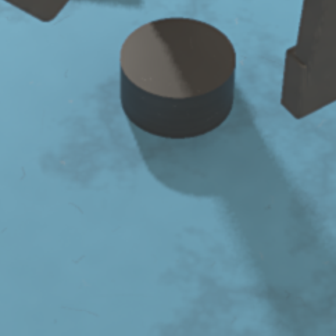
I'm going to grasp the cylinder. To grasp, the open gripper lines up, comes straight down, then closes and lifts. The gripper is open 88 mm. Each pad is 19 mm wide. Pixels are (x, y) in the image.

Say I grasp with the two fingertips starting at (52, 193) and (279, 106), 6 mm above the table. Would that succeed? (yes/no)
no
